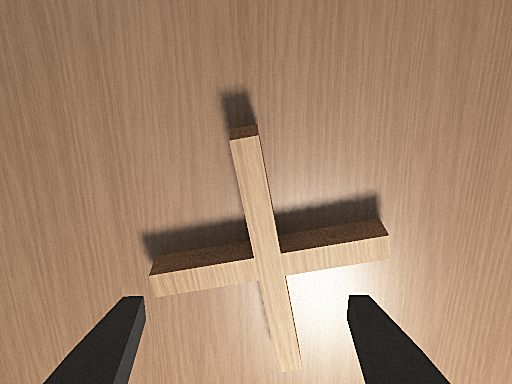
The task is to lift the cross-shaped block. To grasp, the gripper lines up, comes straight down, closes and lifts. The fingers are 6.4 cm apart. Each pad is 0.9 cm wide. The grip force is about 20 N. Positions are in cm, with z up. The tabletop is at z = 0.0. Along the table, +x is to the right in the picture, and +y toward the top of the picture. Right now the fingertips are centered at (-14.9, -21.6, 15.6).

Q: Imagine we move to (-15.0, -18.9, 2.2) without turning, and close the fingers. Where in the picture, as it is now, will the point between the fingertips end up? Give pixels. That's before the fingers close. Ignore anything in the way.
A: (245, 115)

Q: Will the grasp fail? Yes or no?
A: Yes

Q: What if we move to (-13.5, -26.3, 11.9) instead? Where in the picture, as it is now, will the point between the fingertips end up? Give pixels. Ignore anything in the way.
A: (282, 344)

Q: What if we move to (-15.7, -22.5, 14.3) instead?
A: (224, 304)

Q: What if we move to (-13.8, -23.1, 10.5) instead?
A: (272, 262)
